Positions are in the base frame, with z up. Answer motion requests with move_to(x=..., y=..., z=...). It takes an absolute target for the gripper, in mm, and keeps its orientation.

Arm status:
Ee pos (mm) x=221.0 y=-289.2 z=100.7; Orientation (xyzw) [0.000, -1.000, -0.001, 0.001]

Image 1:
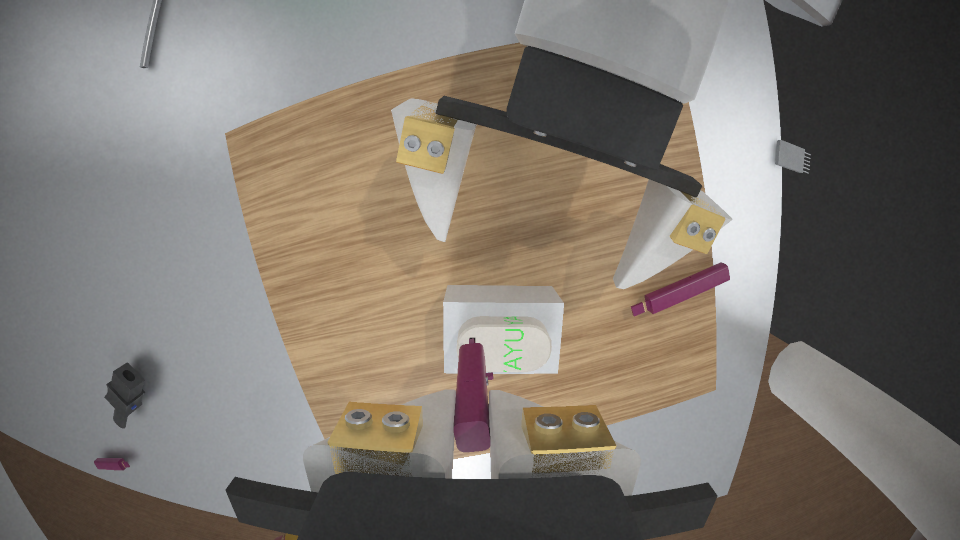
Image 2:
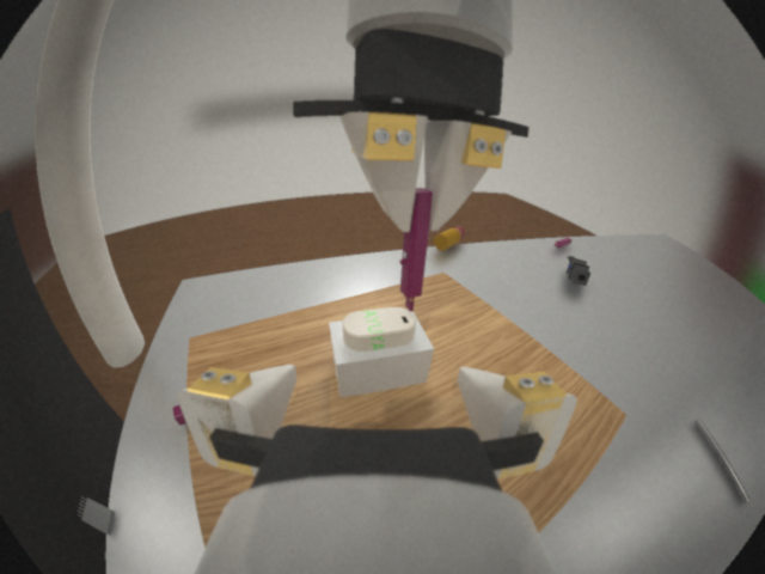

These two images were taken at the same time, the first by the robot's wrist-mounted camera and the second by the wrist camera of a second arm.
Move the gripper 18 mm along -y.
move_to(x=221.0, y=-307.2, z=100.7)

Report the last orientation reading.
[0.000, -1.000, -0.001, 0.001]
